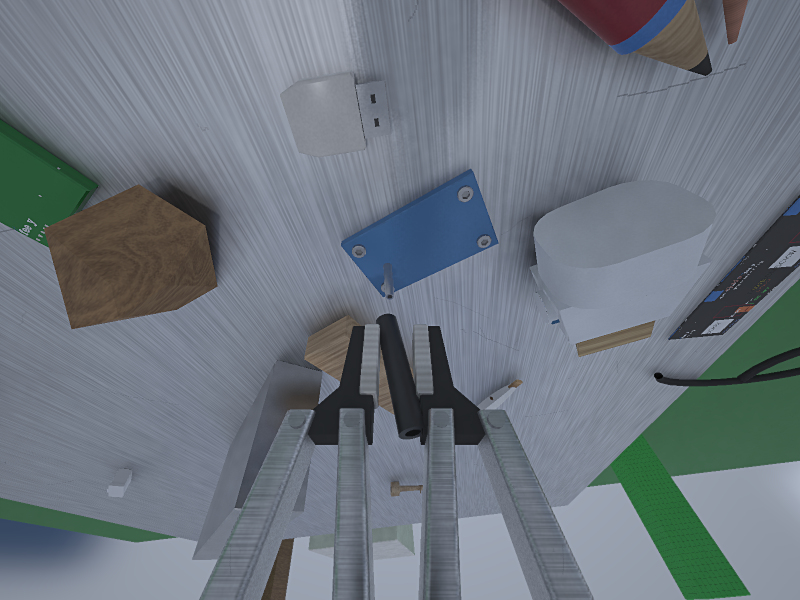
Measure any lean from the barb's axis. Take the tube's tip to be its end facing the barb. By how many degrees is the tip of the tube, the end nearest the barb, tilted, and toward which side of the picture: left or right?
7° to the left

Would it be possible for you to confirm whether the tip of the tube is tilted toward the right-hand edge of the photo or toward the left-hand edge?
It is tilted toward the left-hand edge.

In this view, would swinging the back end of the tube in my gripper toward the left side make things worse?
No

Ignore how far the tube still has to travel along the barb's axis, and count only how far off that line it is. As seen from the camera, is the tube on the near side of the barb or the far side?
far

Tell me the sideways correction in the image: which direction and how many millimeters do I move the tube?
Right, 2.1 mm
